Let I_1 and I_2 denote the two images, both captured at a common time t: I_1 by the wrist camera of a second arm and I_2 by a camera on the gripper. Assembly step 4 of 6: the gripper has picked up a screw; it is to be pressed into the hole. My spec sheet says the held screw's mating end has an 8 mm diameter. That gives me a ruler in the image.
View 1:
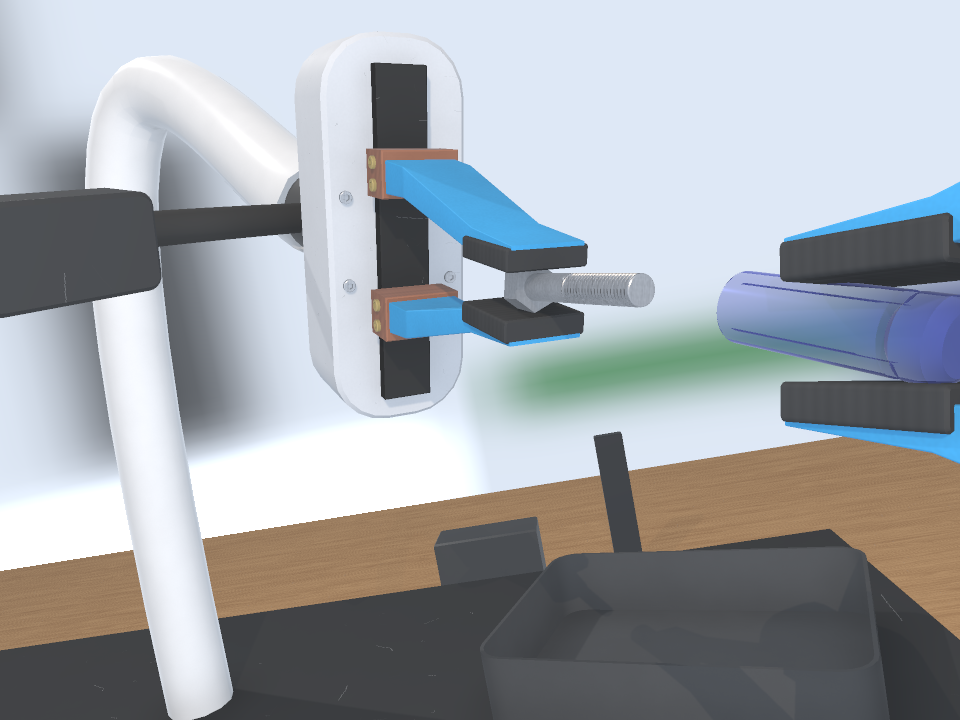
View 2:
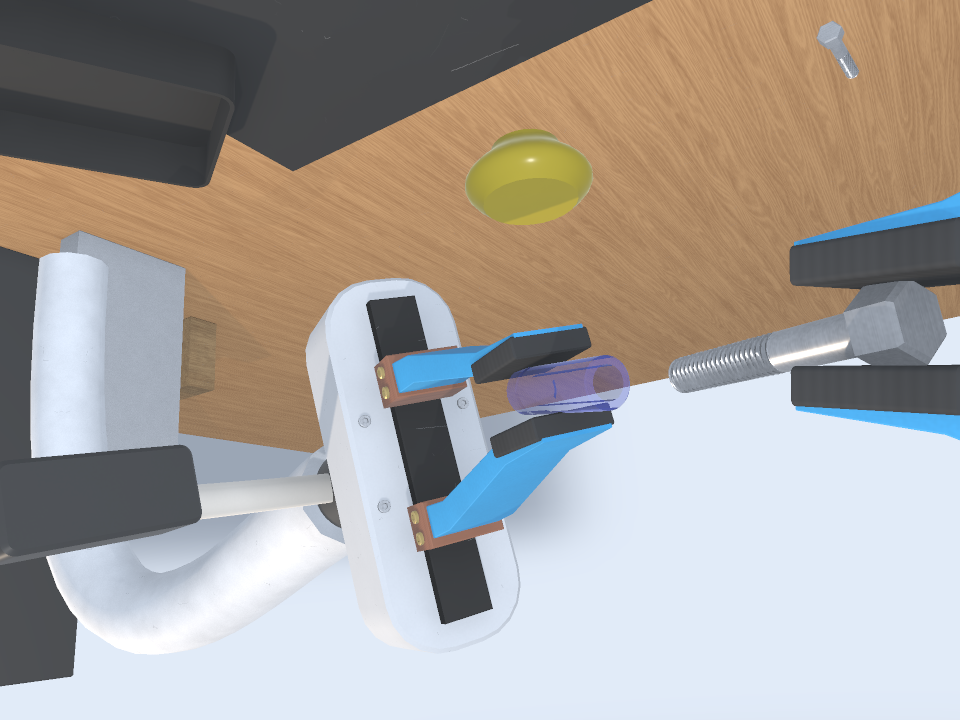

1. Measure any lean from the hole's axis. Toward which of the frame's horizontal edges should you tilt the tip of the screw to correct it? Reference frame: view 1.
Toward the bottom edge
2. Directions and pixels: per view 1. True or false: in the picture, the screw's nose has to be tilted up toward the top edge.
False
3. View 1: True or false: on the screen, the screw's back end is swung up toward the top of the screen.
False
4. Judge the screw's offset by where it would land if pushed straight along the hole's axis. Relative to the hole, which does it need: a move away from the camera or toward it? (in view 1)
away
